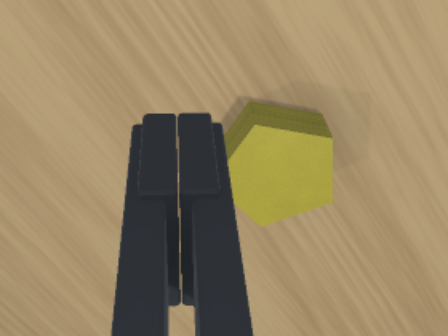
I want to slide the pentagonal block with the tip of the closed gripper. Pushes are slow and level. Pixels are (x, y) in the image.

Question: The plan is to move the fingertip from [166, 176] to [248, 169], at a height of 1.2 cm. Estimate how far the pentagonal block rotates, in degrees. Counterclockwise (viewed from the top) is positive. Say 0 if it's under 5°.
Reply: 0

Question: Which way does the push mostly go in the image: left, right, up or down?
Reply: right
